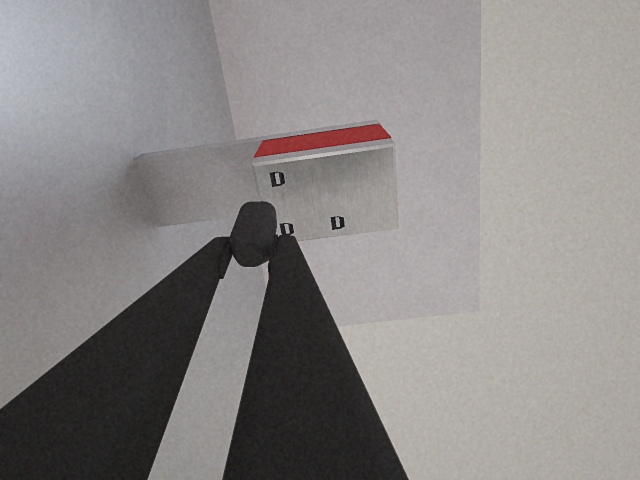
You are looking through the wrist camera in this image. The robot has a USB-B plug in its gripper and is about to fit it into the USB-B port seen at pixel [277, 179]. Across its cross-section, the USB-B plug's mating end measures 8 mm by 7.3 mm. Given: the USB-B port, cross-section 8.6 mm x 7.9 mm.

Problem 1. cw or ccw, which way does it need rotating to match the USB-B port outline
ccw
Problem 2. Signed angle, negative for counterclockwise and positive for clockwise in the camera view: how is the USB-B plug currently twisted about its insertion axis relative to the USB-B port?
7°
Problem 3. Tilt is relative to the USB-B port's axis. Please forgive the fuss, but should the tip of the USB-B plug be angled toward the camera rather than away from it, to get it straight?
No
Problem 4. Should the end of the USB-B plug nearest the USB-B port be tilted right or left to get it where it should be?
right
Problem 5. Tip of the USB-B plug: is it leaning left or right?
Left.
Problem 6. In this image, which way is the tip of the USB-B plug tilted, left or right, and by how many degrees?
Left, 2 degrees
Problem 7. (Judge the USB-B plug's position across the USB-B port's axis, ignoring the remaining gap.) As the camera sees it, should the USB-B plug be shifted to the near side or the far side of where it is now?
the far side
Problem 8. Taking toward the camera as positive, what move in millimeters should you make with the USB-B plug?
-11.6 mm
